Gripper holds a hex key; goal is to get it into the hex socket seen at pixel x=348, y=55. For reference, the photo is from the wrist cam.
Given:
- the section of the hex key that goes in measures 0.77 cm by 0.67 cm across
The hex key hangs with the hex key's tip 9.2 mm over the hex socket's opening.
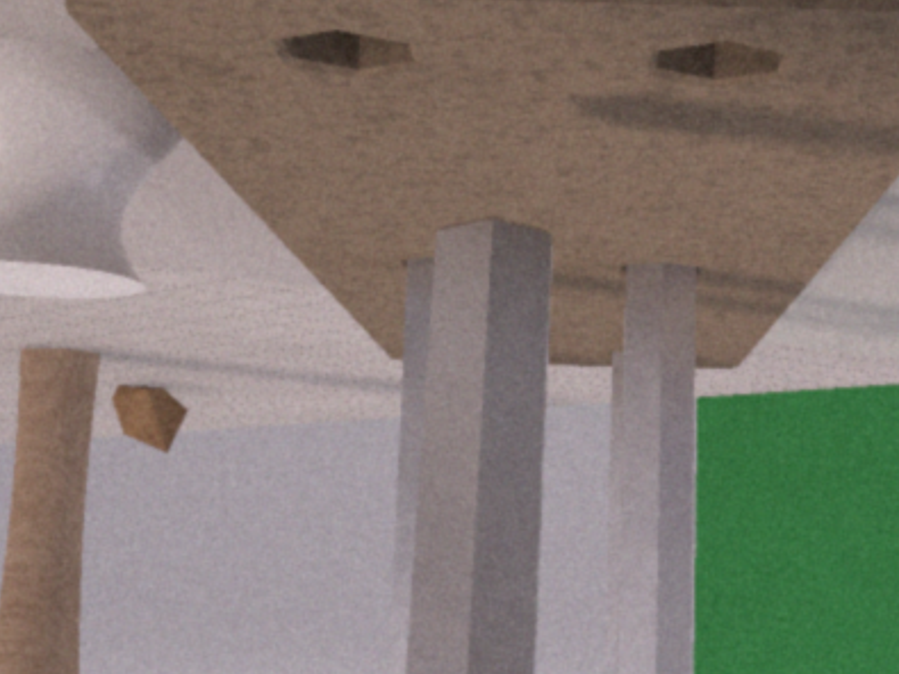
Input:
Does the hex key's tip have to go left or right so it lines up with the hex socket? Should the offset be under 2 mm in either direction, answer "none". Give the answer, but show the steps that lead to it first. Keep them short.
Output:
Tip at (496,238), hex socket at (348,55)
Gap along the axis ≈ 9.2 mm
Pushed straight in, it lands at (501,87)
Its miss has a component of 154.6 px right
Scale that way ≈ 17.27 px/mm
Offset = 154.6 / 17.27 = 9.0 mm
=> Left

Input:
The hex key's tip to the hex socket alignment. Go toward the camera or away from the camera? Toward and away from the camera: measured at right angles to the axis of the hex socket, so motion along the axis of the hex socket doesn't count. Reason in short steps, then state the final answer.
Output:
Tip at (496,238), hex socket at (348,55)
Gap along the axis ≈ 9.2 mm
Pushed straight in, it lands at (501,87)
Its miss has a component of 22.9 px away from the camera
Scale that way ≈ 4.93 px/mm
Offset = 22.9 / 4.93 = 4.6 mm
=> Toward

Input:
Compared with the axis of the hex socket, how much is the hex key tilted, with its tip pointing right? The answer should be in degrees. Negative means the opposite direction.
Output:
2

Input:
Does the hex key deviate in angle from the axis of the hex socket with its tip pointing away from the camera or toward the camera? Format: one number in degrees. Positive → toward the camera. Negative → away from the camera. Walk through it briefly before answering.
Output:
If it were straight, the hex key would be seen about 79° from end-on
It's seen about 67° from end-on
Its back end leans 79 - 67 = 12° toward the camera, so its tip points away from the camera
=> -12

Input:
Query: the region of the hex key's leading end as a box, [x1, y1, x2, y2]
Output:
[446, 217, 544, 258]

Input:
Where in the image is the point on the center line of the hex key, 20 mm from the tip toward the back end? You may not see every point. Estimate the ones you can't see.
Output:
(477,576)

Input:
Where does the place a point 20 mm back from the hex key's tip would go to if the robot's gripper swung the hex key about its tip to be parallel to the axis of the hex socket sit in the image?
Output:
(483,583)

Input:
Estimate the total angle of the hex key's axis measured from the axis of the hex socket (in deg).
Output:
12 deg
